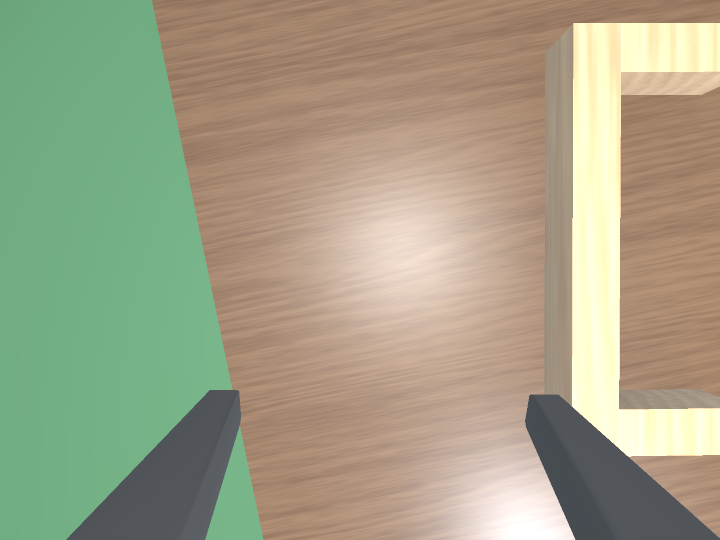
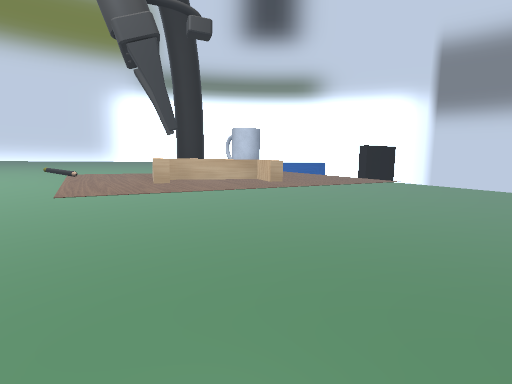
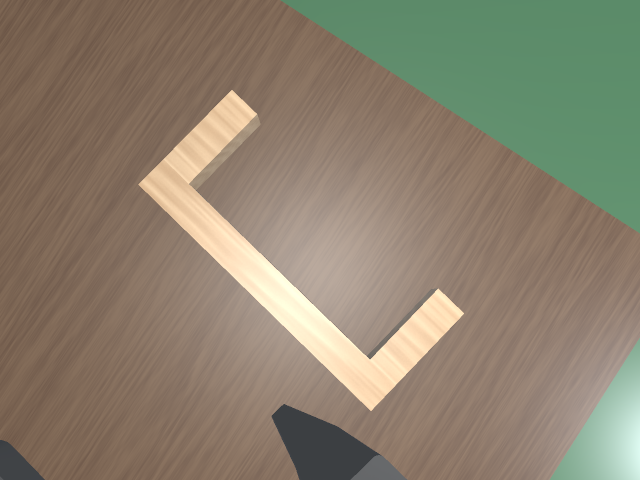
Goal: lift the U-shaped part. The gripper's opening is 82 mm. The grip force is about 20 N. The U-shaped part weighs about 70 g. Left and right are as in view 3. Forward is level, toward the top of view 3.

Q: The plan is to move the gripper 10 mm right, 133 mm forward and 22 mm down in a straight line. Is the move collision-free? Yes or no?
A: Yes
